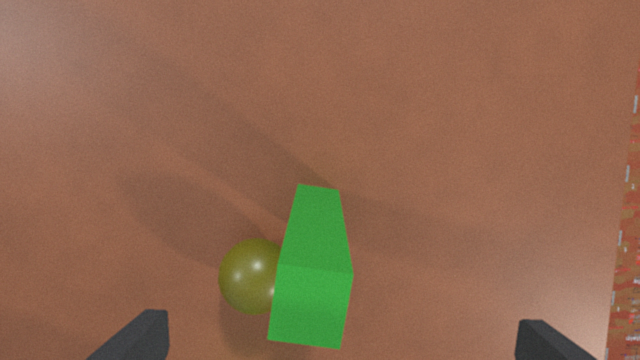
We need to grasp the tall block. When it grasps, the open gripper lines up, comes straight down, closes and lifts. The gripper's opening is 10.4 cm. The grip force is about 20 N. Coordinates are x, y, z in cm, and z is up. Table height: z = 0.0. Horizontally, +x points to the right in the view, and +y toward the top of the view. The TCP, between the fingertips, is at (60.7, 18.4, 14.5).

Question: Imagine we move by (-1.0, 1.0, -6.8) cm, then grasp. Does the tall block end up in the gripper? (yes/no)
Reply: yes

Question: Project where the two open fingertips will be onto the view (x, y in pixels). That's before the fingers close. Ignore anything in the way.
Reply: (201, 223) and (427, 229)

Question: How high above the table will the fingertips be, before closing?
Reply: 7.6 cm
